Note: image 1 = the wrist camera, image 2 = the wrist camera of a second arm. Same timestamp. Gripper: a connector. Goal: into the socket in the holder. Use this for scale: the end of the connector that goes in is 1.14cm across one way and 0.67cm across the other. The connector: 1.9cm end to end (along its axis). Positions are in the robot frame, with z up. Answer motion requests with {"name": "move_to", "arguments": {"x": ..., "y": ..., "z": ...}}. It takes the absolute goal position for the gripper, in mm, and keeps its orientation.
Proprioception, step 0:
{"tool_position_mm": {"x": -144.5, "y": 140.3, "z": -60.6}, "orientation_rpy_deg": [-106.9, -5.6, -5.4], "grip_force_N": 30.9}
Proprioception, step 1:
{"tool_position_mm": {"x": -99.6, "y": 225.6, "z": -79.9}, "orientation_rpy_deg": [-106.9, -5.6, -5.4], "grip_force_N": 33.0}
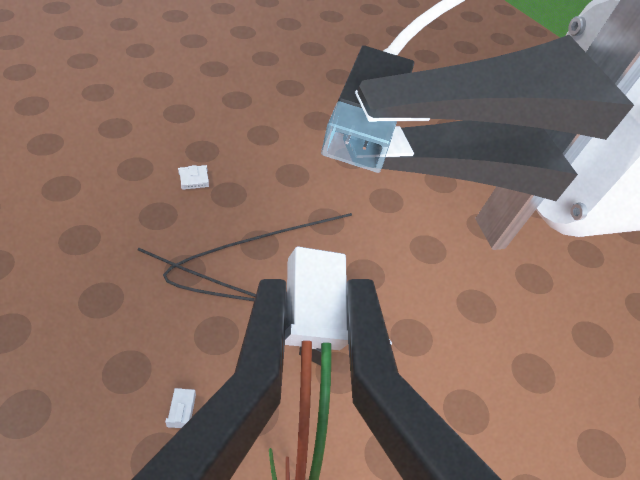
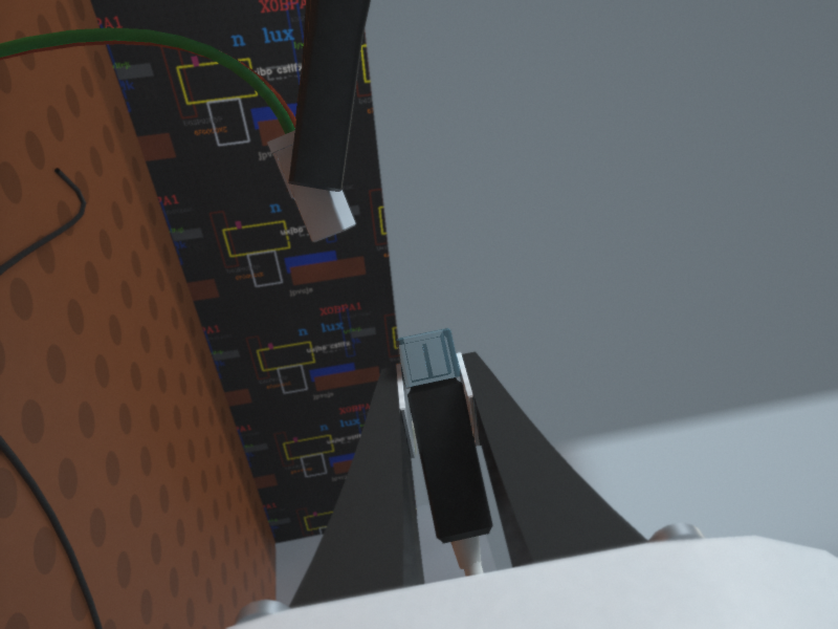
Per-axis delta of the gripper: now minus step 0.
{"x": 44.9, "y": 85.3, "z": -19.3}
